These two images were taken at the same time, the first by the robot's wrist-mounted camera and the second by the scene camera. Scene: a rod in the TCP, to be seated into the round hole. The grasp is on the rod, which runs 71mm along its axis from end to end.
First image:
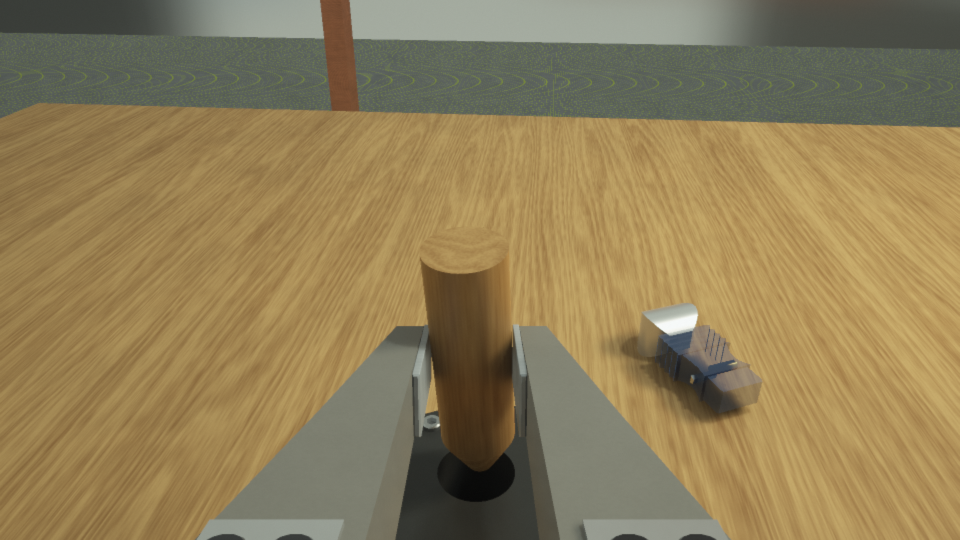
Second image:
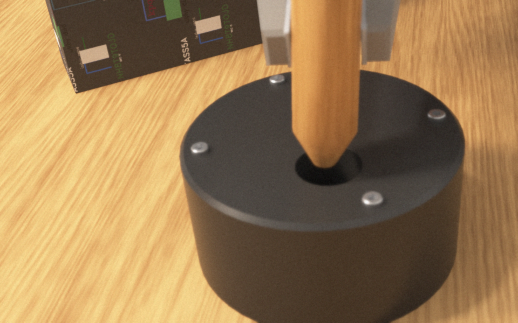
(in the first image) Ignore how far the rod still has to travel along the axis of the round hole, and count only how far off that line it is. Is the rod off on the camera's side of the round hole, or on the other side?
the other side

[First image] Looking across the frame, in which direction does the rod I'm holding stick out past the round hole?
To the right.

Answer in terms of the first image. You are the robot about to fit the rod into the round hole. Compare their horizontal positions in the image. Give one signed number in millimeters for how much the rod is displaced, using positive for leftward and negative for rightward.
-1.2 mm

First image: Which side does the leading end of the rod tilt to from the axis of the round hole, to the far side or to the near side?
Far side

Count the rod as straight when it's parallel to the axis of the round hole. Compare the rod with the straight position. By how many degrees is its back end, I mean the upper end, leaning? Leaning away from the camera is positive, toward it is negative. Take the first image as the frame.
-4°

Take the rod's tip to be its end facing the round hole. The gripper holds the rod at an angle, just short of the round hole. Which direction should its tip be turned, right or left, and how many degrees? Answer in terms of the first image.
Left, 3 degrees

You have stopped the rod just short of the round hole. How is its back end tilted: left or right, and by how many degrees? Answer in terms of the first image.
Left, 3°
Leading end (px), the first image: [480, 460]
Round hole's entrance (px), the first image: [476, 471]
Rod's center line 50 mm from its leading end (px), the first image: [469, 322]
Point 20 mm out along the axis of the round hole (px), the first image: [475, 417]
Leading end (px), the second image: [324, 161]
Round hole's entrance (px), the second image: [328, 165]
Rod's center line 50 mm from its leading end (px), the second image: [326, 15]
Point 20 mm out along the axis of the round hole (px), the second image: [325, 114]
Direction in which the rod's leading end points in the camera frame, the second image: [0.04, 0.85, 0.52]
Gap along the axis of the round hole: 2.7 mm
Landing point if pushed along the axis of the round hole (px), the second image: [324, 168]
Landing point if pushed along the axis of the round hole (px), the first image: [480, 467]

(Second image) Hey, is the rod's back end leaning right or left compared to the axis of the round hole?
Right
